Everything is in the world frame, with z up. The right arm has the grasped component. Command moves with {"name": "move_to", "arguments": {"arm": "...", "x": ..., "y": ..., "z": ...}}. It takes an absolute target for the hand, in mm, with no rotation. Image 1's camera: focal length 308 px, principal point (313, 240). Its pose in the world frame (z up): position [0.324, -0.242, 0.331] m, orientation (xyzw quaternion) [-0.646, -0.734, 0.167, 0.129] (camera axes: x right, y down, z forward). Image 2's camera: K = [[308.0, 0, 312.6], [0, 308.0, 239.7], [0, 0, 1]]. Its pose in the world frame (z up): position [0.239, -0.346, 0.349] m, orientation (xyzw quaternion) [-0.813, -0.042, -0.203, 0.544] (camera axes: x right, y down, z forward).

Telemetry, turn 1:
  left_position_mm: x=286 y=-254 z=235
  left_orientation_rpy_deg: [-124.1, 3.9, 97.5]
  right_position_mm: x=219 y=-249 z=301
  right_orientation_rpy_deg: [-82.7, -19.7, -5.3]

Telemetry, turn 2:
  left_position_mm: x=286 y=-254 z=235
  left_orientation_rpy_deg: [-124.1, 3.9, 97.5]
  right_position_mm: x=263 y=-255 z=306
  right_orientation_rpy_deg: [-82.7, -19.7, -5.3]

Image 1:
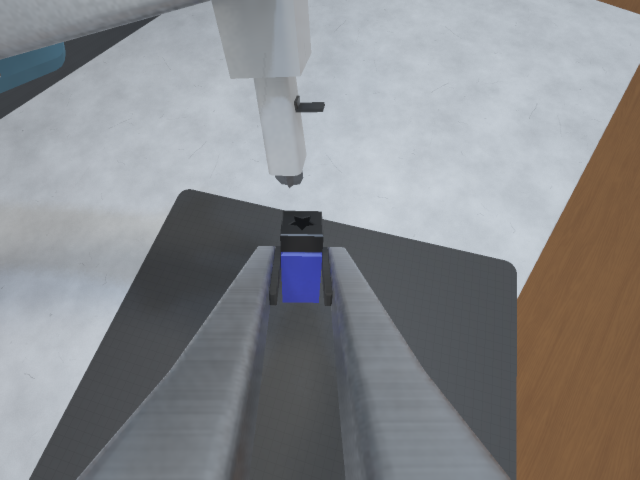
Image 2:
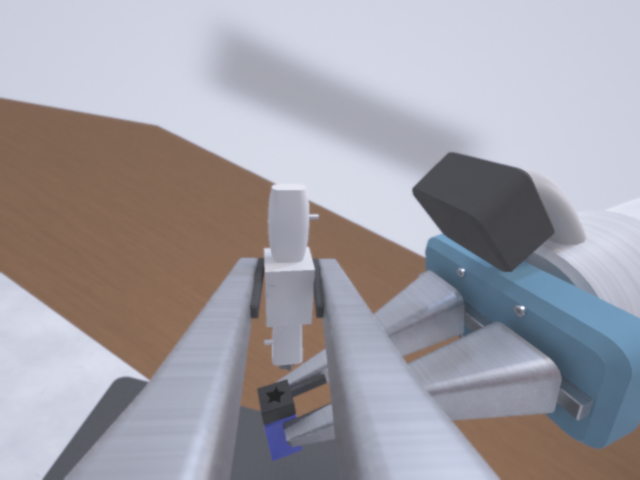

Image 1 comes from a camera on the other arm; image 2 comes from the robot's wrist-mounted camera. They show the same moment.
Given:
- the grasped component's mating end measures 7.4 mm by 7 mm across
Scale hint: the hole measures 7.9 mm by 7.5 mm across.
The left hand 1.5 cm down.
{"name": "move_to", "arguments": {"arm": "left", "x": 286, "y": -254, "z": 220}}
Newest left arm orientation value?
[-124.1, 3.9, 97.5]
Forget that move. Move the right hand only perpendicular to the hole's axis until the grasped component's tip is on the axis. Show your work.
Now at x=263 y=-255 z=306
Move by x=-6 y=2 z=-3
x: 263 - 6 = 257
y: -255 + 2 = -253
z: 306 - 3 = 303
So: {"name": "move_to", "arguments": {"arm": "right", "x": 257, "y": -253, "z": 303}}
